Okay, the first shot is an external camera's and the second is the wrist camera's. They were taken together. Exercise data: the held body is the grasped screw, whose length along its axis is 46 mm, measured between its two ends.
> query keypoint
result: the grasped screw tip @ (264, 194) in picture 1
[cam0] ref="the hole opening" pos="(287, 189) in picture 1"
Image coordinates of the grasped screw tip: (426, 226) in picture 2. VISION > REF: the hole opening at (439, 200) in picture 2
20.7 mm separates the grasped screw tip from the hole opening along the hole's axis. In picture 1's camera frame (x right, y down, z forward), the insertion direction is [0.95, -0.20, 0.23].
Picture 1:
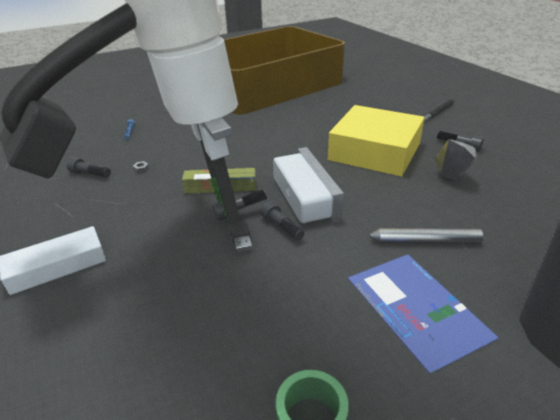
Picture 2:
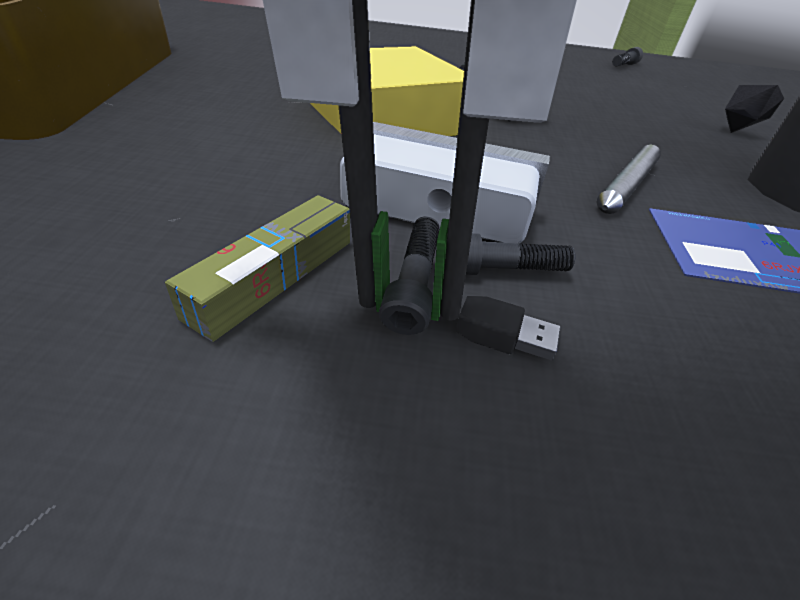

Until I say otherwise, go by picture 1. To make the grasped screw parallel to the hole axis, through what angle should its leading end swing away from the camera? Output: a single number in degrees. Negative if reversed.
-1
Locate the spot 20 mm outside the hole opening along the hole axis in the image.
(265, 194)
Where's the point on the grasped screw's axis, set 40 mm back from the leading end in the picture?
(221, 210)
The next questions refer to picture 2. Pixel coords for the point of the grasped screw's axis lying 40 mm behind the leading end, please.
(406, 306)
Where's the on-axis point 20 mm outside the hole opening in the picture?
(428, 225)
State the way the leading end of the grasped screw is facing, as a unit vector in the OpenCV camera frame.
[0.20, -0.72, 0.66]
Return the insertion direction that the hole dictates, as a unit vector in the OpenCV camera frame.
[0.29, -0.62, 0.73]
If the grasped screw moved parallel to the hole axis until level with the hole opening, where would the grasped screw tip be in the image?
(439, 201)
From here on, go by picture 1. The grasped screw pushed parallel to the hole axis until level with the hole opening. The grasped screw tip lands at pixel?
(287, 189)
